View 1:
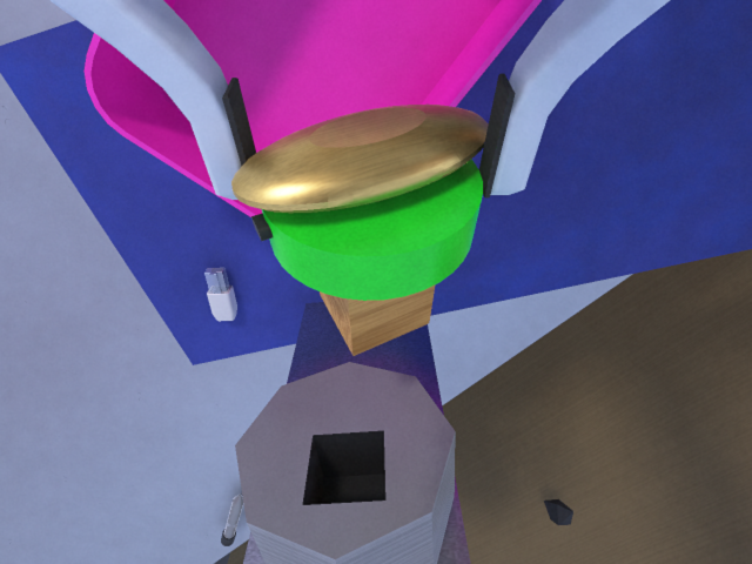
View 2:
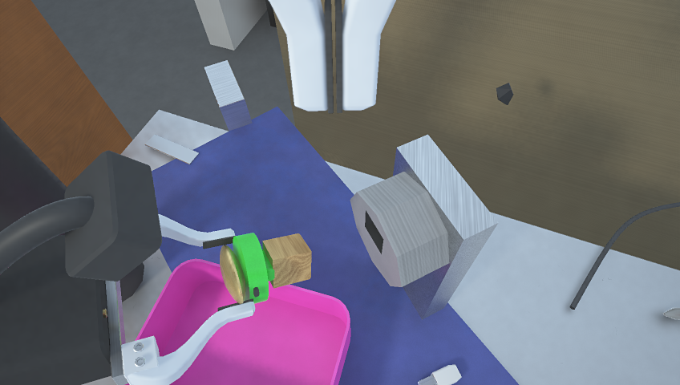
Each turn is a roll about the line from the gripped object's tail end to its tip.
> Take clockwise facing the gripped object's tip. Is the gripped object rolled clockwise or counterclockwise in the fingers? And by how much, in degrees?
Clockwise, 26°
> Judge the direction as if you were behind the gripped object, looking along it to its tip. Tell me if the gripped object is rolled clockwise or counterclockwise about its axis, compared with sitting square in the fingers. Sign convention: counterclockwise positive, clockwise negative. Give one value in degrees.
+26
